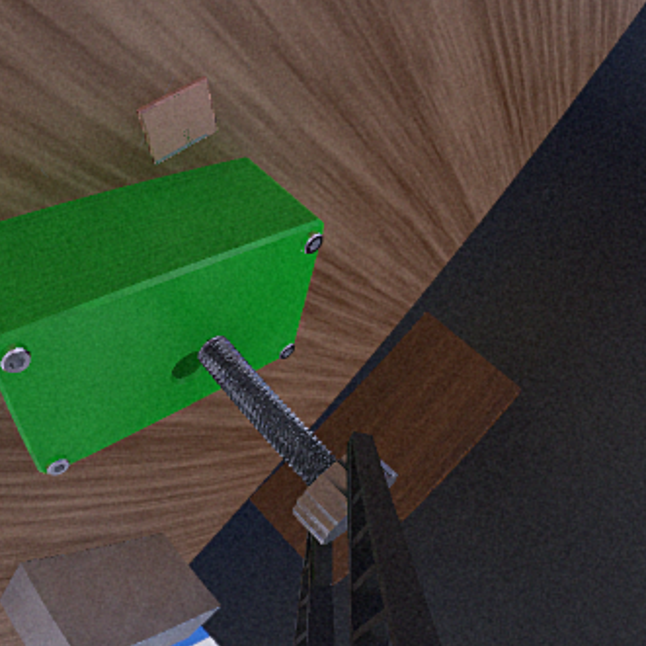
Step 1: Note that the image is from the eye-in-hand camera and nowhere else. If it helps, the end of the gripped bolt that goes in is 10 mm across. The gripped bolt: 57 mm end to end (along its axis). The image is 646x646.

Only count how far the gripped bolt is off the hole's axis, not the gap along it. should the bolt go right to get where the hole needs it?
no
